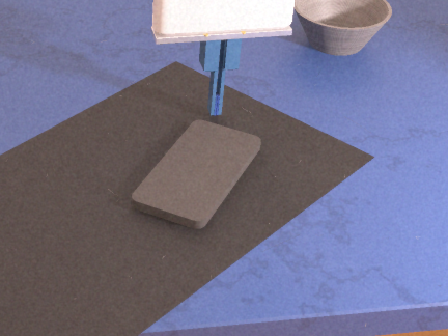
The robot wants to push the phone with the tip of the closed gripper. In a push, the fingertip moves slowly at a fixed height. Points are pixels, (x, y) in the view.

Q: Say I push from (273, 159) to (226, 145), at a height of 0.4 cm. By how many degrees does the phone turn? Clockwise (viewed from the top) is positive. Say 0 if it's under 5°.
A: -20
